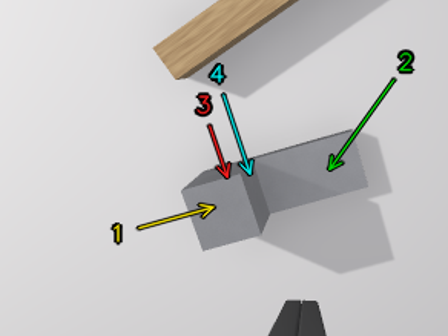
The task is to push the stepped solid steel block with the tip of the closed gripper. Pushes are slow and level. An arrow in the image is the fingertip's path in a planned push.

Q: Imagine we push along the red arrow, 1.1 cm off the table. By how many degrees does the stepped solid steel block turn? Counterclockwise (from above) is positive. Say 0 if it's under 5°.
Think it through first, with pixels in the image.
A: The push goes from (209, 125) to (227, 176).
In the image, it goes mostly down.
The center of mass is at (253, 192).
The push's line passes left of the center of mass.
Pushing down, left of the center of mass, turns it counterclockwise.
Answer: 19
